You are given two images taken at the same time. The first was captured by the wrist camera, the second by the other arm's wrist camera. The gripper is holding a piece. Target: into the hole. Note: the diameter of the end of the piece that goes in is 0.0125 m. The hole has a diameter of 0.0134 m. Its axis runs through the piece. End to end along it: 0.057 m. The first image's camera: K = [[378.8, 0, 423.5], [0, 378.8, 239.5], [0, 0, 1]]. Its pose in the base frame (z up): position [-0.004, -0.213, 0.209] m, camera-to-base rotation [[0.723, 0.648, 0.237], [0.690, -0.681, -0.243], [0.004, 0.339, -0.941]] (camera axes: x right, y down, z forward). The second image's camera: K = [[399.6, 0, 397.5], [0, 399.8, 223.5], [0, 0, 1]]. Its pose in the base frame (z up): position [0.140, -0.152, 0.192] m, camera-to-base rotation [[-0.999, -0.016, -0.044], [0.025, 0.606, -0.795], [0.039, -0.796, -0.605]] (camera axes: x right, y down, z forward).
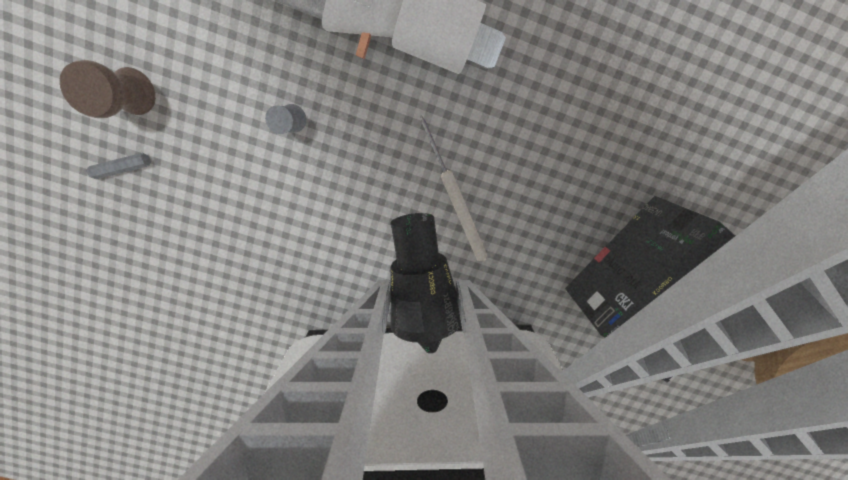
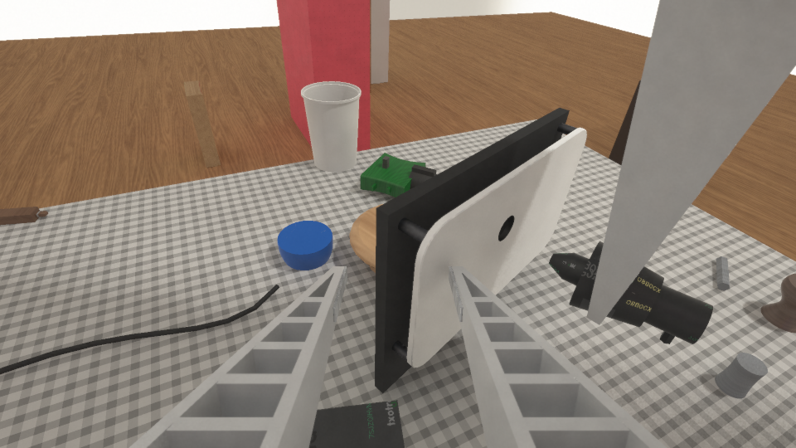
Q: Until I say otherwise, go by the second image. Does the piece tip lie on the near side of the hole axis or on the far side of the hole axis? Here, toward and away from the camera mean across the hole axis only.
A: Far side

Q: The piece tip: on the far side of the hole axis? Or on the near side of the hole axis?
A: Far side
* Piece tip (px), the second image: [551, 258]
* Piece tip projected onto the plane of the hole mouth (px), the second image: [504, 234]
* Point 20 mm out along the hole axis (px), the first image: [431, 362]
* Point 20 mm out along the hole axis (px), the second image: [546, 248]
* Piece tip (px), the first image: [431, 349]
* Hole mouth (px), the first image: [432, 400]
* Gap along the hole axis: 23.5 mm
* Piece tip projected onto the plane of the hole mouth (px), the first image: [432, 395]
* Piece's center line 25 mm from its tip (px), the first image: [423, 297]
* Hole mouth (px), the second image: [506, 228]

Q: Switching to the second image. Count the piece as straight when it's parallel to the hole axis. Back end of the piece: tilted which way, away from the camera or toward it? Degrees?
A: Away from the camera, 4.2°

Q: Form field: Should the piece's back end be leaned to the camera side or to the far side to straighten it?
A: The back end should be leaned 4.2° to the camera side.

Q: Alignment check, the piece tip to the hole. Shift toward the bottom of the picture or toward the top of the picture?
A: Up

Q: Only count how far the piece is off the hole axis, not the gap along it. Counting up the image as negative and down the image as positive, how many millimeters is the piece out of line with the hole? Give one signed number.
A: +2.7 mm
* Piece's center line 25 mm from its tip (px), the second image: [610, 284]
